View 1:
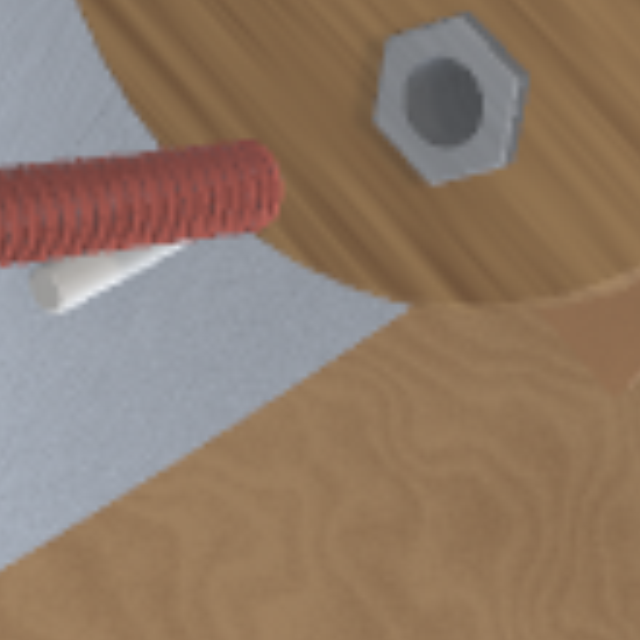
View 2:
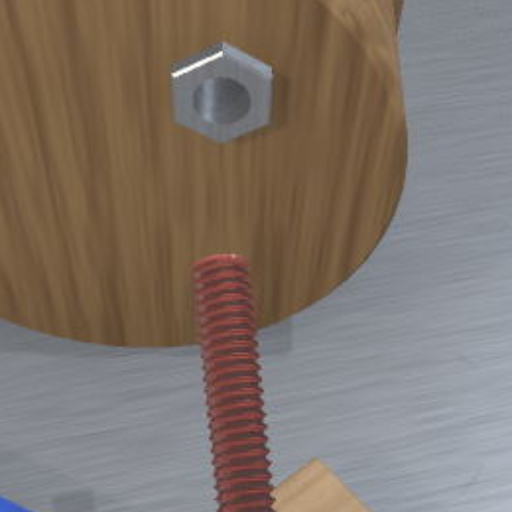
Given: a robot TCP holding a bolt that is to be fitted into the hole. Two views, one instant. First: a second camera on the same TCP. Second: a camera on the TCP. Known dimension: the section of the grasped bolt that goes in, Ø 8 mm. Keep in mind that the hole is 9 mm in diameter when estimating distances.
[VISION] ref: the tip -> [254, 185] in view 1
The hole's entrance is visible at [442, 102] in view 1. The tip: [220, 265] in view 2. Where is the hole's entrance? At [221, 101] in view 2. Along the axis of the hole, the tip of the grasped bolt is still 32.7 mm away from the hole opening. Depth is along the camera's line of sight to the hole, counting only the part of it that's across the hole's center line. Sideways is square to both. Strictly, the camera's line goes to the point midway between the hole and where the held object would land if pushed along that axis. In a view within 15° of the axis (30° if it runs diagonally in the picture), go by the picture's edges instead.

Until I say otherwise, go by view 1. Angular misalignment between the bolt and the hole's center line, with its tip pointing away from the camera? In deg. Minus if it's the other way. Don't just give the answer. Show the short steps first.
Tip at [254, 185]
20 mm back along its center line: [58, 209]
If it were straight, that would be at [107, 245]
The difference has a component of 40.0 px away from the camera
At about 9.55 px/mm, that's 40.0 / 9.55 = 4.2 mm
Its back end leans asin(4.2 / 20) = 12° that way, so its tip points toward the camera
So: -12
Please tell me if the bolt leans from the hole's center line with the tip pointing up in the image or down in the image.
Down
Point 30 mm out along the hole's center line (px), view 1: [272, 174]
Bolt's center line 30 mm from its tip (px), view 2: [242, 477]
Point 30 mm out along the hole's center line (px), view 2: [218, 251]
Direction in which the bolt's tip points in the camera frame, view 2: [-0.11, -0.97, 0.22]
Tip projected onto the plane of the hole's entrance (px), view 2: [223, 100]
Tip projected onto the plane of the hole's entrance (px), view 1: [442, 105]
